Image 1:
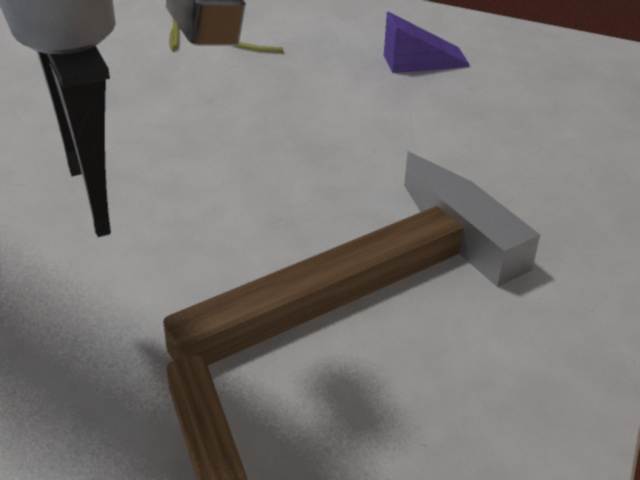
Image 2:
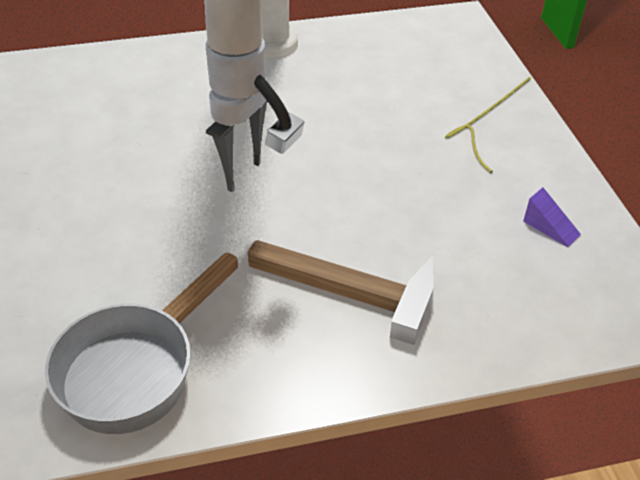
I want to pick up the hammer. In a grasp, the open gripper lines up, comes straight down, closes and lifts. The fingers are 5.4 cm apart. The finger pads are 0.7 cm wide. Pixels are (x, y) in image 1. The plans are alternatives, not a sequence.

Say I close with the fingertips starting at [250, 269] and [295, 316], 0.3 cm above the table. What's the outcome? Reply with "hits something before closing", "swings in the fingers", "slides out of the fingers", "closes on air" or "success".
hits something before closing

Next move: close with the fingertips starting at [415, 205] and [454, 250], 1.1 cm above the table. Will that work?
Yes.
